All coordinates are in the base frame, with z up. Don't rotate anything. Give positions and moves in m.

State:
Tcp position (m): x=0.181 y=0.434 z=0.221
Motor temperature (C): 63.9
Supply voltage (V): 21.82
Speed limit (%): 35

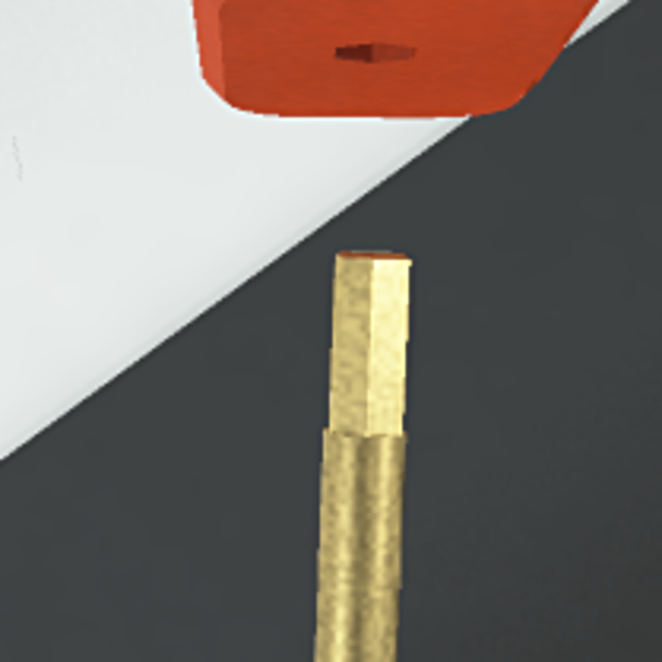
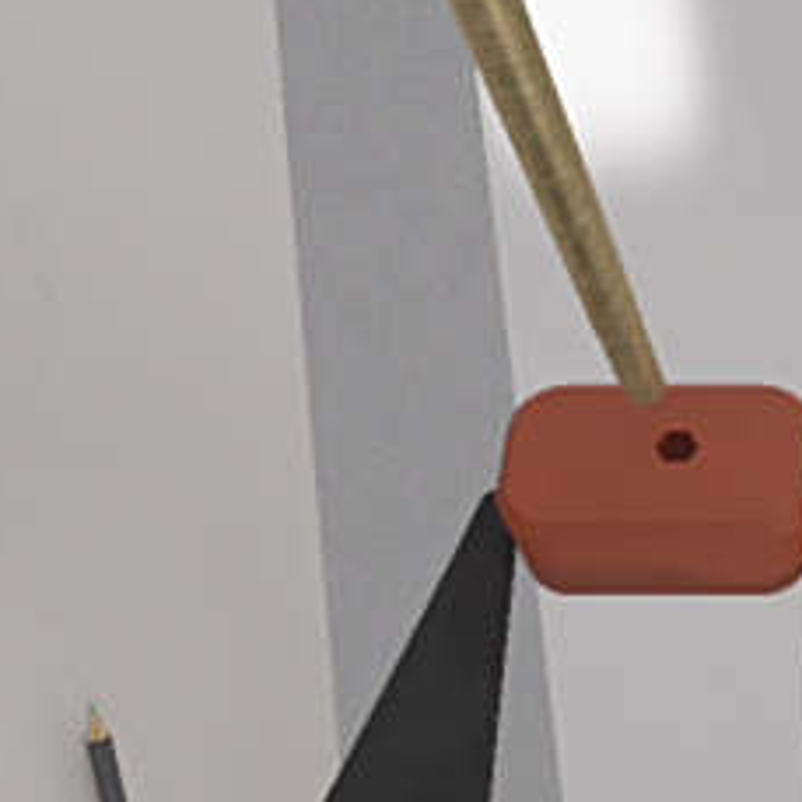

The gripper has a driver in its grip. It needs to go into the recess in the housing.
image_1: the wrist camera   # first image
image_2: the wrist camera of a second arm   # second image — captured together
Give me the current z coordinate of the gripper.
0.221 m
